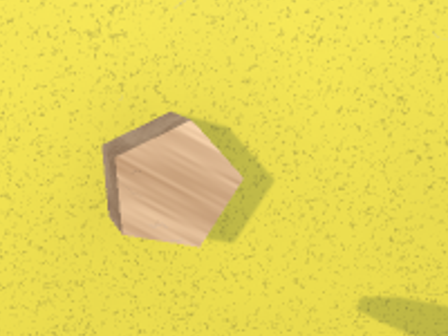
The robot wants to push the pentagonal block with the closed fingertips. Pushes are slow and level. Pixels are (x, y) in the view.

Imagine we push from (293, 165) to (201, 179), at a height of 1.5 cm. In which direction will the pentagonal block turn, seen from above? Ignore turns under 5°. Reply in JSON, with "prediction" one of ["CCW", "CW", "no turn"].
{"prediction": "no turn"}
